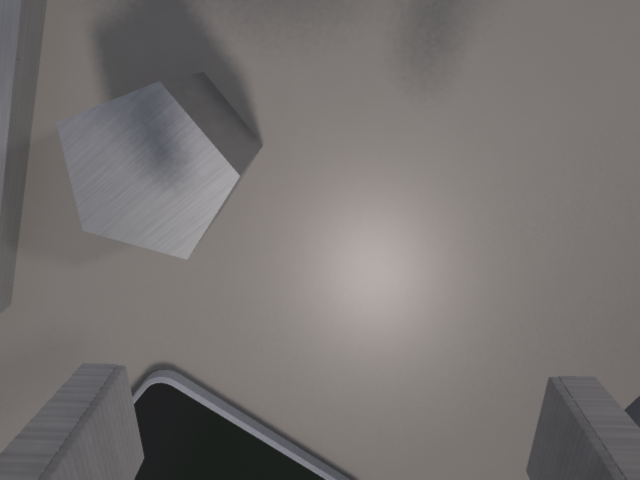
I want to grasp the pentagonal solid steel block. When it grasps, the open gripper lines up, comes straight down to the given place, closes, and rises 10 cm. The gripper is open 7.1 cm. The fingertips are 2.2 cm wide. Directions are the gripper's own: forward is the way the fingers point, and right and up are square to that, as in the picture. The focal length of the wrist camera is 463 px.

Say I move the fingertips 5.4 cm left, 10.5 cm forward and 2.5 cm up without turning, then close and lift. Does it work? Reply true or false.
true
